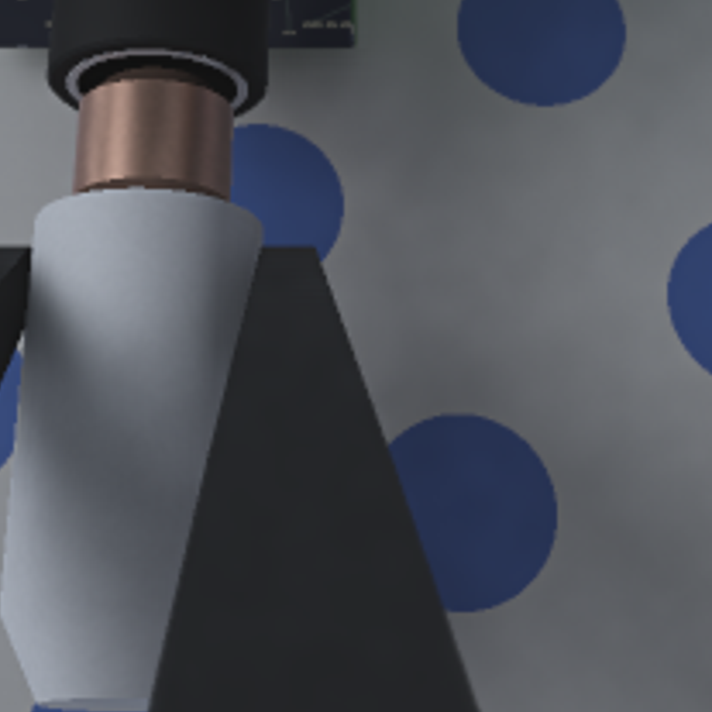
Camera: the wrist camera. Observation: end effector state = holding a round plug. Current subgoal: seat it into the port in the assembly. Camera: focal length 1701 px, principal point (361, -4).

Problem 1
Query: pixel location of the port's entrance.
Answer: (157, 88)
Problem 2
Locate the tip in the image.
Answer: (158, 89)
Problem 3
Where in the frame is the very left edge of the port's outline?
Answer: (76, 83)
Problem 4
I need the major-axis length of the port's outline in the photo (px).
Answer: 162 px
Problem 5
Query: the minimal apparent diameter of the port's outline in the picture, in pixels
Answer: 65 px
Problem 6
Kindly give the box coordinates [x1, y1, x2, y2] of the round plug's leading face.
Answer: [104, 67, 211, 110]
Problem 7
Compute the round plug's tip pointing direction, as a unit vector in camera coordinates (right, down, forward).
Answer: [0.00, -0.89, 0.45]
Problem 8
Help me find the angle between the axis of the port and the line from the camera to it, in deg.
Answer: 66°
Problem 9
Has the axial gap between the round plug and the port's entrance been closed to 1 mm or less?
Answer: yes
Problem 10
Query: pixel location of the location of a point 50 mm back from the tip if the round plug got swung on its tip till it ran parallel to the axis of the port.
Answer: (125, 641)
